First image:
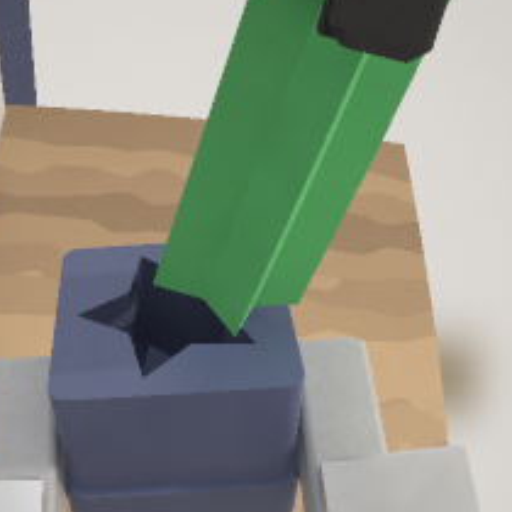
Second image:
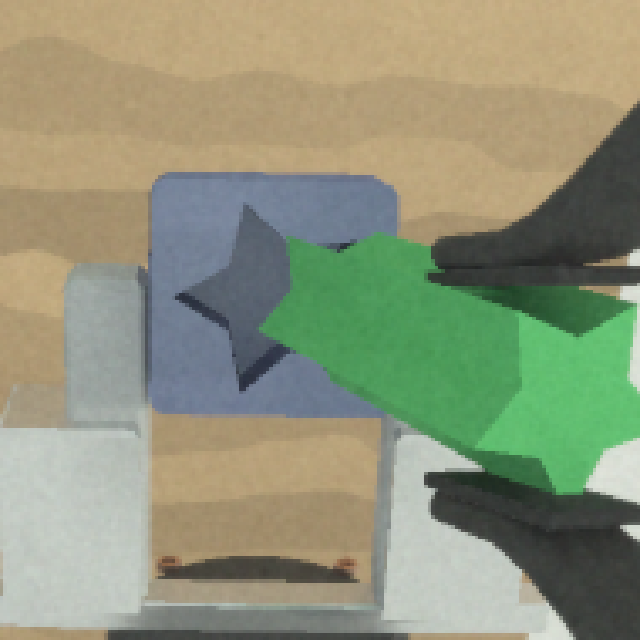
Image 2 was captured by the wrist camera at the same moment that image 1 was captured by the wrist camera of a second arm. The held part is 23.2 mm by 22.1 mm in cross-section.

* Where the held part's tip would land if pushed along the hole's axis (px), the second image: [329, 297]

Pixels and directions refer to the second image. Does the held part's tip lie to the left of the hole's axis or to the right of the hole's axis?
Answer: Right

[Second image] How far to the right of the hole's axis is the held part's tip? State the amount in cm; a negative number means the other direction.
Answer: 0.85
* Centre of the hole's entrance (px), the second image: [273, 299]
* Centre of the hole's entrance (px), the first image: [171, 309]

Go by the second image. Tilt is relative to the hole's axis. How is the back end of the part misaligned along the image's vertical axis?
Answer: Tilted down

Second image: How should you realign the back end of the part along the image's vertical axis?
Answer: Tilt it up

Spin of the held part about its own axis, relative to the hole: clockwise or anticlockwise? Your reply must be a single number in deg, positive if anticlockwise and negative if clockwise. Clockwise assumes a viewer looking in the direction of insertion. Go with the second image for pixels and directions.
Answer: 20

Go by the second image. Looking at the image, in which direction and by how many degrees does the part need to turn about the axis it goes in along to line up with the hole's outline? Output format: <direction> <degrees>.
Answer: clockwise 20
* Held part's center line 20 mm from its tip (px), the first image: [267, 174]
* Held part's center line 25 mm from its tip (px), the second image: [401, 329]
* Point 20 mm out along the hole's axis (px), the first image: [165, 204]
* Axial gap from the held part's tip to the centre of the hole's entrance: 0.56 cm
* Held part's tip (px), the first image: [224, 277]
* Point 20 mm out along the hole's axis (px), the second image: [278, 310]
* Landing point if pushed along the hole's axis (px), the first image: [224, 304]
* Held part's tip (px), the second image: [332, 300]

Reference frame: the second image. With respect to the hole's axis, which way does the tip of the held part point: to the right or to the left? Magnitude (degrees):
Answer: Left, 17 degrees

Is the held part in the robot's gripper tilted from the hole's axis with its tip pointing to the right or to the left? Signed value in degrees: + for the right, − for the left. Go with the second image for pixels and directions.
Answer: -17

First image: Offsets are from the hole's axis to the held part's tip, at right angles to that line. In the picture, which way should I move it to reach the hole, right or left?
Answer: left

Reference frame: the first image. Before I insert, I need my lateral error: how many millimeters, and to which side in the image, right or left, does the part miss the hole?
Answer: 8.4 mm, right
